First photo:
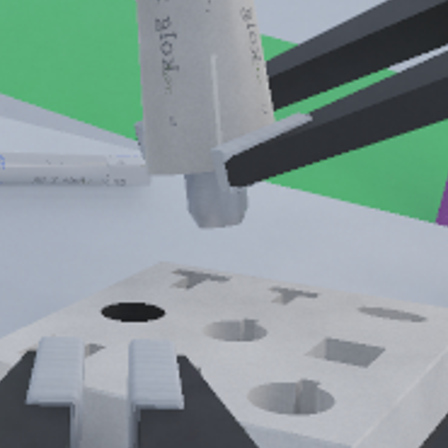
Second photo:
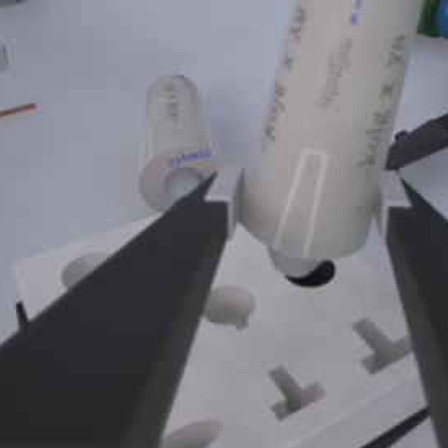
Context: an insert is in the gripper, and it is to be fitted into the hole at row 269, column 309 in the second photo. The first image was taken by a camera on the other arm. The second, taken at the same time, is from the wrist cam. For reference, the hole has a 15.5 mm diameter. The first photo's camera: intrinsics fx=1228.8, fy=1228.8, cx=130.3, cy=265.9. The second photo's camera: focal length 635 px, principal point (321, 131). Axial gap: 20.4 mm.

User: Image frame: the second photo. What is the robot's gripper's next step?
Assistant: Swing the insert's back end 11 degrees left and 4 degrees towards the camera, pivoting on its tip. Shift the insert 4.7 mm right and 20.6 mm away from the camera. Then push it straight in.

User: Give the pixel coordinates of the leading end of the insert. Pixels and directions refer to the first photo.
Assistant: (220, 225)

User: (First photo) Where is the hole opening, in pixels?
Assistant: (132, 312)

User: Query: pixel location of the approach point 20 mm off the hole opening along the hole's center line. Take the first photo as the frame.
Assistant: (134, 230)

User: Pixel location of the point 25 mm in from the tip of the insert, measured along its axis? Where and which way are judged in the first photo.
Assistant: (208, 120)

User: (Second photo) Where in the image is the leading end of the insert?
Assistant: (292, 263)

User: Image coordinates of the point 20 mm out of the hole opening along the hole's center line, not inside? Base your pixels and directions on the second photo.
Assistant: (311, 214)

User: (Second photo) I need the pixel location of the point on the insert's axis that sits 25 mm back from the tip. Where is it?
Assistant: (313, 178)

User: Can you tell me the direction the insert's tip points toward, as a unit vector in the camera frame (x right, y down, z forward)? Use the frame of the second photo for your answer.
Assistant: [-0.22, 0.88, 0.43]

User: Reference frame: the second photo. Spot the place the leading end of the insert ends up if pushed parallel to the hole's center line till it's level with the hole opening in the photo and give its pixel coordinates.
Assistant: (291, 321)

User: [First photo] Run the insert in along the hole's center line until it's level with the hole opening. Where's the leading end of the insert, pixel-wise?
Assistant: (217, 306)

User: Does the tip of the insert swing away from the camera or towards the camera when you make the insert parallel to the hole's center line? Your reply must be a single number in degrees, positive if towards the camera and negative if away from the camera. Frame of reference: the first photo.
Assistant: -8
